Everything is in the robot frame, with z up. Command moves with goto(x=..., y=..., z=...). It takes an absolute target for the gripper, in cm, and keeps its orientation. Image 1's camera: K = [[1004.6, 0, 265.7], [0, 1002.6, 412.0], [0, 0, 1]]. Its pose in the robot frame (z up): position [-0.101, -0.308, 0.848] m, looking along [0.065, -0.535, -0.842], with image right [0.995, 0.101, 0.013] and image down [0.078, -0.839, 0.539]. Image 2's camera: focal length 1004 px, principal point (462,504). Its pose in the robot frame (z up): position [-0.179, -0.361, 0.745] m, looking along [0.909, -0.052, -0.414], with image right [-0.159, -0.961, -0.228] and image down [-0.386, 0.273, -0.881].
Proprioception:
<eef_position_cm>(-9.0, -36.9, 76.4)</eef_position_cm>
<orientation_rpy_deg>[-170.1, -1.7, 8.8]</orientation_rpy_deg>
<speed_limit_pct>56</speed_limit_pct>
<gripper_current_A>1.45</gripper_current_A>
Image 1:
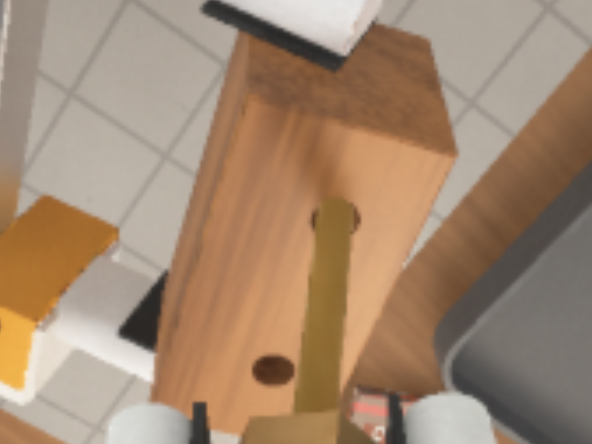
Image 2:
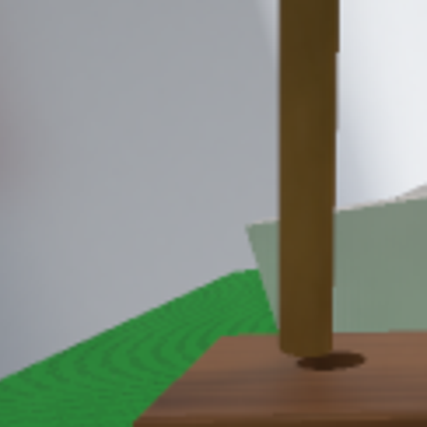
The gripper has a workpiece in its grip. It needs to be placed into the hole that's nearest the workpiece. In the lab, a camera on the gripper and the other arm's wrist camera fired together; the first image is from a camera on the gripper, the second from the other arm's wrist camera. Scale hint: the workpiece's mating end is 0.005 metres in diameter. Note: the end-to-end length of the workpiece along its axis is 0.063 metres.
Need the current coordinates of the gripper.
(-9.0, -36.9, 76.4)
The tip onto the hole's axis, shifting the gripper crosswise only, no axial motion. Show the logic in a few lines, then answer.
Now at (-9.0, -36.9, 76.4)
Move by (0.0, -0.2, 0.0)
x: -9.0 + 0.0 = -9.0
y: -36.9 - 0.2 = -37.1
z: 76.4 + 0.0 = 76.4
Answer: goto(x=-9.0, y=-37.1, z=76.4)
